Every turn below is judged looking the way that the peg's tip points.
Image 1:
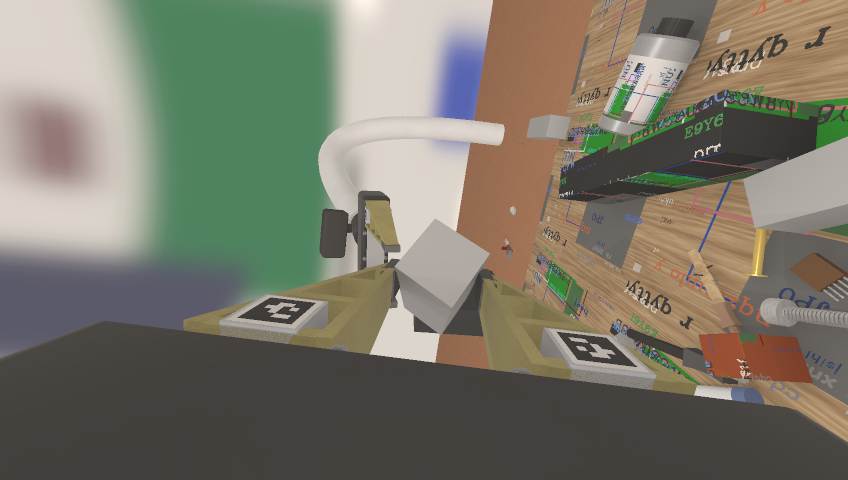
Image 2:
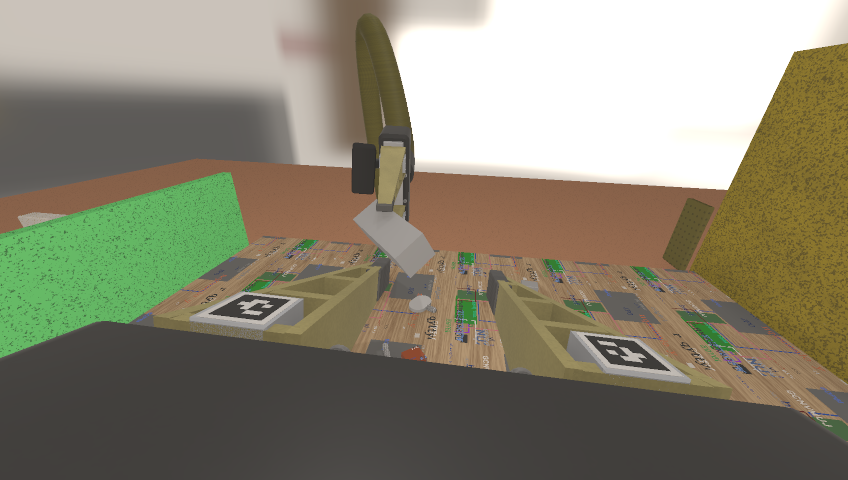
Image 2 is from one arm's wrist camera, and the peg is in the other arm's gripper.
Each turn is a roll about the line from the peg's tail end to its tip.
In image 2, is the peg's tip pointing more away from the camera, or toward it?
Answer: Toward

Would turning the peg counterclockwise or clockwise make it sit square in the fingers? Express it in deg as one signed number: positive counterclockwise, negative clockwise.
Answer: 30
